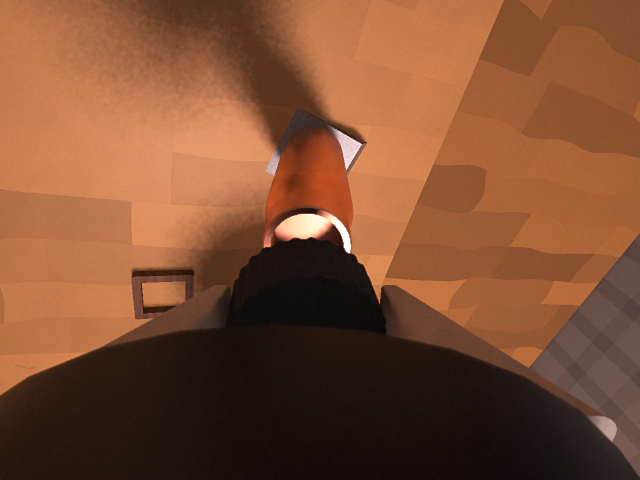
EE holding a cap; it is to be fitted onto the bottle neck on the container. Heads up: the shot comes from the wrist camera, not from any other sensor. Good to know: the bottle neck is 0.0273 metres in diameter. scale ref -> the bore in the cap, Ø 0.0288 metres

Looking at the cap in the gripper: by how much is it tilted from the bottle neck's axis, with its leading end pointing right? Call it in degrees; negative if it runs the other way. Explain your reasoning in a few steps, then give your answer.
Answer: Leading end at [302, 299]
10 mm back along its center line: [305, 326]
If it were straight, that would be at [301, 327]
The difference has a component of 4.6 px right
At about 4.71 px/mm, that's 4.6 / 4.71 = 1.0 mm
Its rear end leans asin(1.0 / 10) = 6° that way, so its leading end points left
So: -6
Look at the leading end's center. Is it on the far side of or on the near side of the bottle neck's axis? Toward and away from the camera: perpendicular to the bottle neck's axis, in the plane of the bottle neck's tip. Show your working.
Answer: Leading end at [302, 299], bottle neck at [307, 247]
Gap along the axis ≈ 29.2 mm
Pushed straight on, it lands at [306, 241]
Its miss has a component of 5.9 px to the near side
Scale that way ≈ 2.92 px/mm
Offset = 5.9 / 2.92 = 2.0 mm
So: Near side
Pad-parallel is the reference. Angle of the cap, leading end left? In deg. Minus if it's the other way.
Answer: +6
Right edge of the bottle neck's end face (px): [350, 250]
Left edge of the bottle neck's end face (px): [263, 245]
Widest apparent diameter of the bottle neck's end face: 86 px
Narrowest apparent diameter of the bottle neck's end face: 76 px
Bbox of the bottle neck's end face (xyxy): [263, 208, 350, 283]
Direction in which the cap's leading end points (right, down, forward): [-0.10, -0.45, 0.89]
